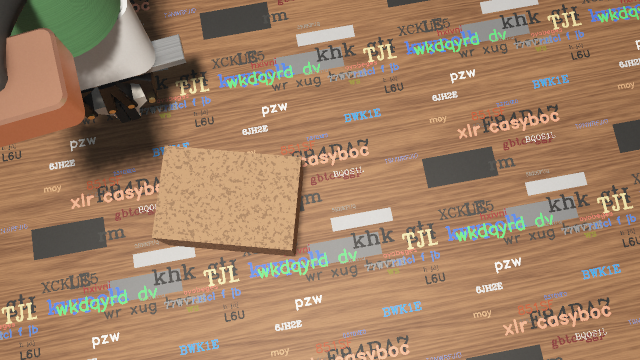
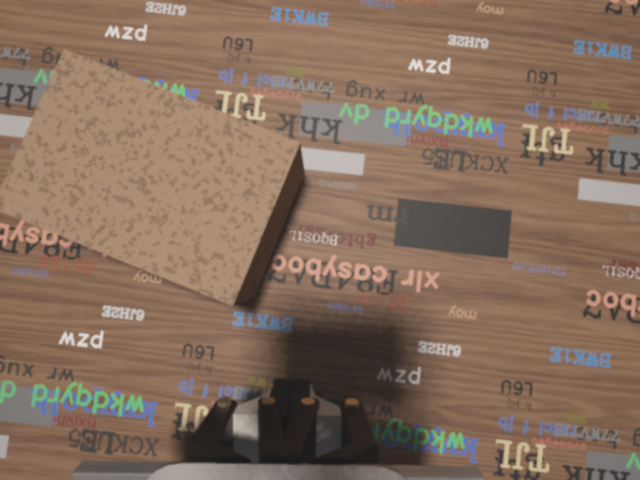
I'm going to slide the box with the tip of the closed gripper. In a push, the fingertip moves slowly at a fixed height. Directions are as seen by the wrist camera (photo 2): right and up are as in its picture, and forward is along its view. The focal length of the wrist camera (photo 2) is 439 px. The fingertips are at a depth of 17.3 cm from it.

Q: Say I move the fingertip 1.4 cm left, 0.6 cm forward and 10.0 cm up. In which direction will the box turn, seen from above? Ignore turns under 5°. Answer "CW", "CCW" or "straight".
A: CCW

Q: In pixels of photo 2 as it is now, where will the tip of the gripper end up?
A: [258, 155]

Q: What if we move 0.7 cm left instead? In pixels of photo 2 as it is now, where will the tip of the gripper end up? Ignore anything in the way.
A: [273, 404]

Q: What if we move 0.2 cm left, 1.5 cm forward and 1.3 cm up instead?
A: [290, 360]
